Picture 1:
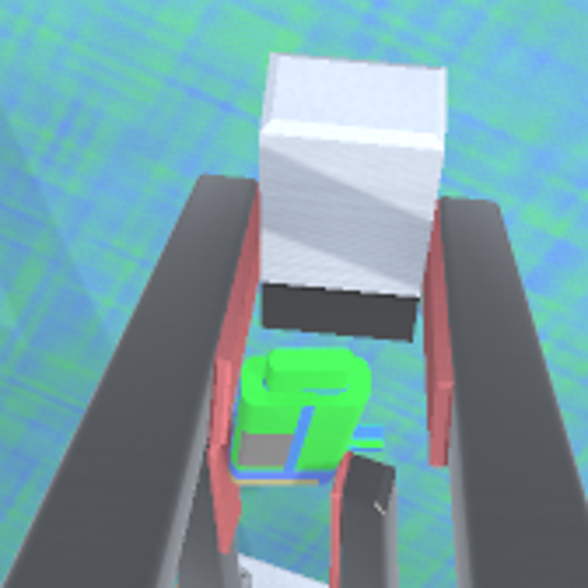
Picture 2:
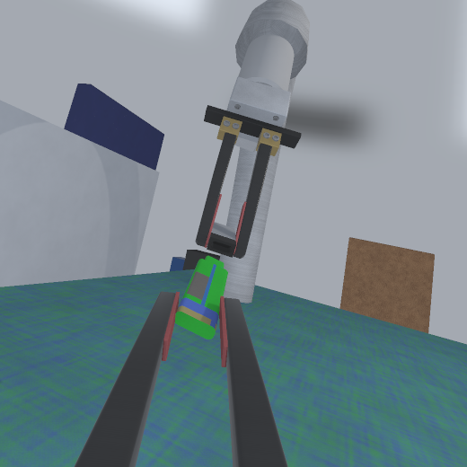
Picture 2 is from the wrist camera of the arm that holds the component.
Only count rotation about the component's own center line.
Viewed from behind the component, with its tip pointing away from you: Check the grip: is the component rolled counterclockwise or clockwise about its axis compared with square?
Clockwise
